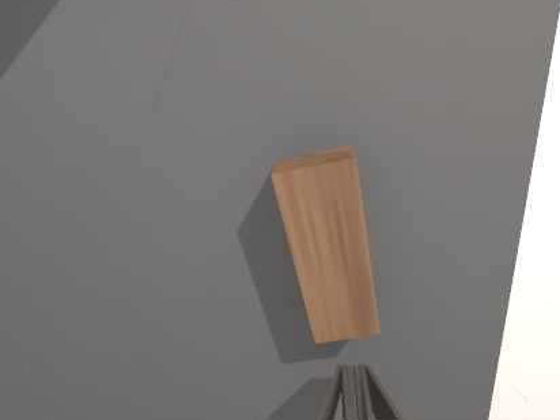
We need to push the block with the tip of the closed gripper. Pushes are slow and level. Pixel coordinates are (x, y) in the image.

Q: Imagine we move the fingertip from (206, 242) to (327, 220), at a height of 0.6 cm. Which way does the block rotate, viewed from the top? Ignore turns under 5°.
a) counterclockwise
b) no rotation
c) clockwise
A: c

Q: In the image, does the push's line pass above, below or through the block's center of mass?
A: Above it

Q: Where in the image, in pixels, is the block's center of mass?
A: (331, 253)

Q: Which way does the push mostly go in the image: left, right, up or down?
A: right
